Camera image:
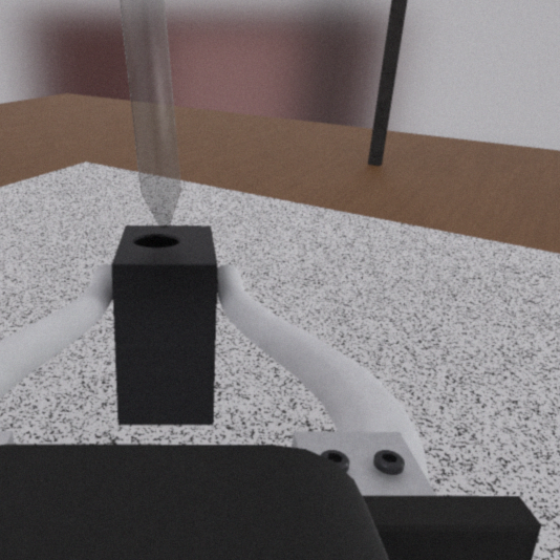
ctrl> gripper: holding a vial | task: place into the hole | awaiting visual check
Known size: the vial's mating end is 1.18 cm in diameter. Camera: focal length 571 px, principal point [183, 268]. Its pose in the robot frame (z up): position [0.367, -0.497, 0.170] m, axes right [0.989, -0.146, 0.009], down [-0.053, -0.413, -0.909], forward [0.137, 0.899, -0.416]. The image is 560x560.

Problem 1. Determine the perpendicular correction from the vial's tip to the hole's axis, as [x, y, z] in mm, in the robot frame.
[-2.5, -1.0, 0.1]
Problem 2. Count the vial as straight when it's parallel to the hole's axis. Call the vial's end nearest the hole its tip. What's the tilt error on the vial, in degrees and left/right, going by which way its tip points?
5.2° right
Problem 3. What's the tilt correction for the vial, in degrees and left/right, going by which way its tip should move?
5.2° left
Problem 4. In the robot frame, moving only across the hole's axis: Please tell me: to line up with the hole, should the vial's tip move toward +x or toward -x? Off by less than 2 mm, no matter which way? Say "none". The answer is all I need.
-x
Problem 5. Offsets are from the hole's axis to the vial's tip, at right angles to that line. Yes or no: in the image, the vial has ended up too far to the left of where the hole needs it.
No
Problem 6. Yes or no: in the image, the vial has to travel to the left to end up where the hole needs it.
Yes
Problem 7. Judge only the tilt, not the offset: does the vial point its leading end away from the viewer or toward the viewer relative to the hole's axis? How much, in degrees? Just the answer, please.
2.4° toward
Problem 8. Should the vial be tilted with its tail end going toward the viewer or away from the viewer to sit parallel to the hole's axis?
toward
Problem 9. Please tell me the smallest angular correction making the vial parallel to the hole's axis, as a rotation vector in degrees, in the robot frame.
[3, 5, 0]
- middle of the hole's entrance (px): [156, 240]
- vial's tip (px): [164, 226]
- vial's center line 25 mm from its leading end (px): [156, 140]
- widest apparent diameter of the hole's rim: 45 px
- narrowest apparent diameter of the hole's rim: 13 px
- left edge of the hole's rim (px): [134, 240]
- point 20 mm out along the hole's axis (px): [155, 173]
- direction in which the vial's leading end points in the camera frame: [0.09, 0.95, 0.30]
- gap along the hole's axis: 3.9 mm
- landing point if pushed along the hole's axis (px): [164, 239]
